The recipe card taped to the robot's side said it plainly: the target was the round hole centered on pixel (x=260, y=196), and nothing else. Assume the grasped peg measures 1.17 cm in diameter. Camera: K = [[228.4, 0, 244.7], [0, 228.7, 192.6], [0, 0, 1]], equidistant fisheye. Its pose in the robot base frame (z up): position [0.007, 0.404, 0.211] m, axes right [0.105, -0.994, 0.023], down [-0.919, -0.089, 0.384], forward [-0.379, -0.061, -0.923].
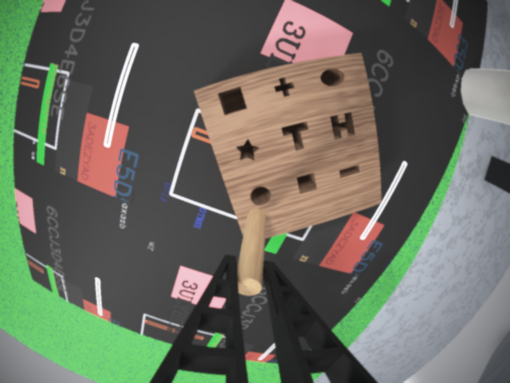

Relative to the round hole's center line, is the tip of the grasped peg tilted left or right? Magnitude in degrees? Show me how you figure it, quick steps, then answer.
Tip at (256, 216)
50 mm back along its center line: (249, 277)
If it were straight, that would be at (264, 271)
The difference has a component of 16.1 px left
At about 2.3 px/mm, that's 16.1 / 2.3 = 7.0 mm
Its tail end leans asin(7.0 / 50) = 8° that way, so its tip points right
Answer: Right, 8 degrees
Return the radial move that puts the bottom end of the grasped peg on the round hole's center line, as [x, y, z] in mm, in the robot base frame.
[10.5, -1.9, 0.0]
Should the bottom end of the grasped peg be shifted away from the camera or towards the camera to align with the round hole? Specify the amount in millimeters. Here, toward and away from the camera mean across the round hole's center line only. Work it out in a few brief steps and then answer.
Tip at (256, 216), round hole at (260, 196)
Gap along the axis ≈ 8.1 mm
Pushed straight in, it lands at (255, 210)
Its miss has a component of 13.4 px away from the camera
Scale that way ≈ 1.41 px/mm
Offset = 13.4 / 1.41 = 9.5 mm
Answer: Towards, 9.5 mm
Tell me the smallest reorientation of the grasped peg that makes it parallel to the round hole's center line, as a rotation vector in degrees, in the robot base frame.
[7, 5, 0]
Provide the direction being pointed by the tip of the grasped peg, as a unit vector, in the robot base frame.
[0.08, -0.12, -0.99]
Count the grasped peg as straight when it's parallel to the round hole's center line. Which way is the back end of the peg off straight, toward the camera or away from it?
Away from the camera, by 3°.
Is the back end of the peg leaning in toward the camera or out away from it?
away
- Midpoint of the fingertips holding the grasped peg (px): (248, 262)
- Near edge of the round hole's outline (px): (259, 187)
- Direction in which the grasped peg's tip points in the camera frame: [0.11, -0.44, 0.89]
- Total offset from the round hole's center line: 10.7 mm
